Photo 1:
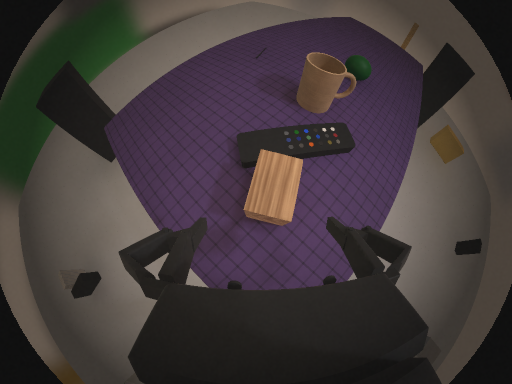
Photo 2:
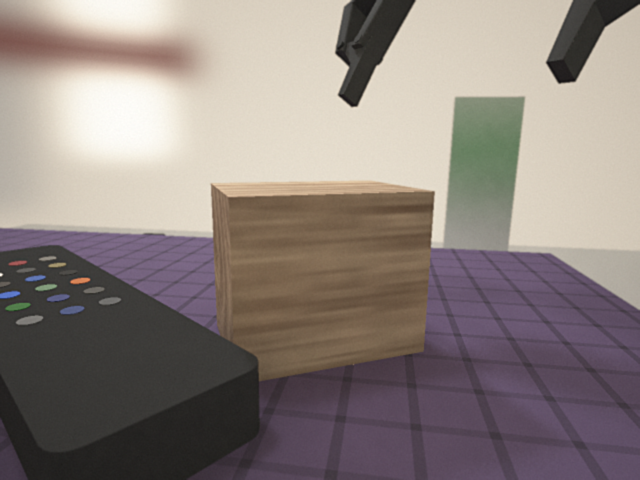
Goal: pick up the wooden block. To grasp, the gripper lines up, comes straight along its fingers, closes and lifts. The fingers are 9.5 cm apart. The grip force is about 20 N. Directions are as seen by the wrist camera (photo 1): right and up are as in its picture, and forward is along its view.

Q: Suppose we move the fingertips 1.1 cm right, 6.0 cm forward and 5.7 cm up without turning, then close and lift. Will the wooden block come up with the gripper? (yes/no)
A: yes
